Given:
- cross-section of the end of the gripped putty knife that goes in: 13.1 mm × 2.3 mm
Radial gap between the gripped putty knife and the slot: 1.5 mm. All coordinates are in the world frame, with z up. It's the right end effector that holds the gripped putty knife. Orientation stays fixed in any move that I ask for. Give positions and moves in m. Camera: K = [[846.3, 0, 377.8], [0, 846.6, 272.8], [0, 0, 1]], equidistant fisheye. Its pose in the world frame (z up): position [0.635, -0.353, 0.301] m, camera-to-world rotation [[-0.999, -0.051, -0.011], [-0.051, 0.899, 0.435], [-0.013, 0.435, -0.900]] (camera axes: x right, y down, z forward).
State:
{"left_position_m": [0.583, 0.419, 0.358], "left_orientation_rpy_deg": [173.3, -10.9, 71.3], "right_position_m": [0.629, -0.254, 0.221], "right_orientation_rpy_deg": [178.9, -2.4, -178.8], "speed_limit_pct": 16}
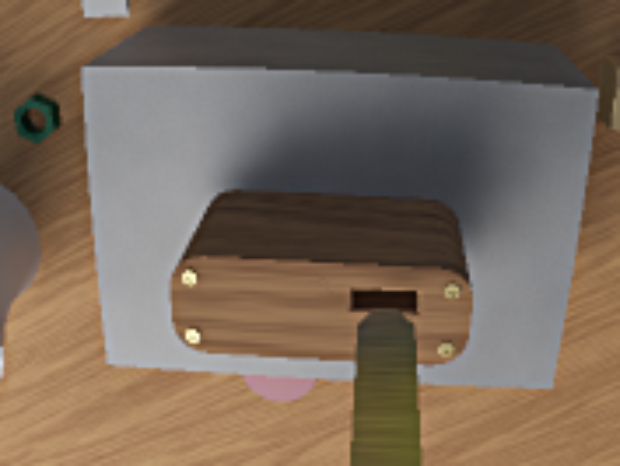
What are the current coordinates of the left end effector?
[0.583, 0.419, 0.358]
